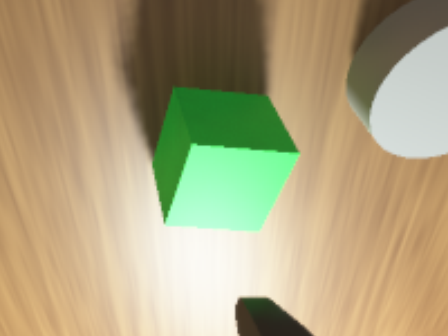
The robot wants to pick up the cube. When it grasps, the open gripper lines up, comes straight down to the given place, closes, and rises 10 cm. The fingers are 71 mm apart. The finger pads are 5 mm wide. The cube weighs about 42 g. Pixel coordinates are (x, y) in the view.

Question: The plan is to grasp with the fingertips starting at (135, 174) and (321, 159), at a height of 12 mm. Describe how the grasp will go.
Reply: It's held firmly, and lifts cleanly.
